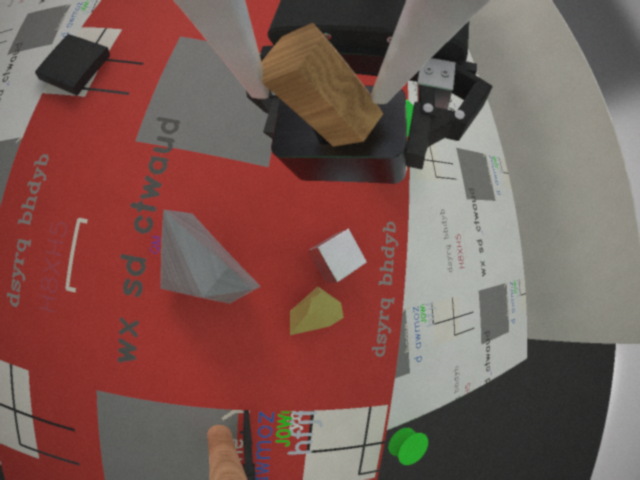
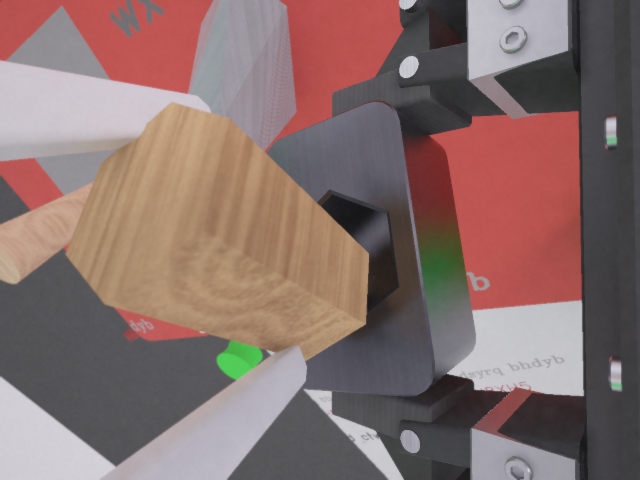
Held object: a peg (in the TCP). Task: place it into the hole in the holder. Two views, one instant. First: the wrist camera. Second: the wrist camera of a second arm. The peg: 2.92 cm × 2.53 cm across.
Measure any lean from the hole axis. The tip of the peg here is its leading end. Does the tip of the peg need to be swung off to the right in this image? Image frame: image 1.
No.

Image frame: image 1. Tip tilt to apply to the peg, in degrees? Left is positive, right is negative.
+15°

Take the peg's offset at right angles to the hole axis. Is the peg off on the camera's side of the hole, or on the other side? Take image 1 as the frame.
the camera's side

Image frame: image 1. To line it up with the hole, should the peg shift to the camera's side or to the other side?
the other side

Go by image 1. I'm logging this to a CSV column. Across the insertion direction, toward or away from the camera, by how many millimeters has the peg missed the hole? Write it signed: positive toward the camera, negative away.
6

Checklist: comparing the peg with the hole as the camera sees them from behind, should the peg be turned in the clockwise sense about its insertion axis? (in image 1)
No

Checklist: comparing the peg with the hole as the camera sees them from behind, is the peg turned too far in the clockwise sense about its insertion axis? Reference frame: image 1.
Yes

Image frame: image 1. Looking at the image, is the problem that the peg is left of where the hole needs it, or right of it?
It's right of it.

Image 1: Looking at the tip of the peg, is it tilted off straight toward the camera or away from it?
Toward

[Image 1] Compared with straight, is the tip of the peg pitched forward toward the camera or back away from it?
The tip is pitched forward toward the camera.
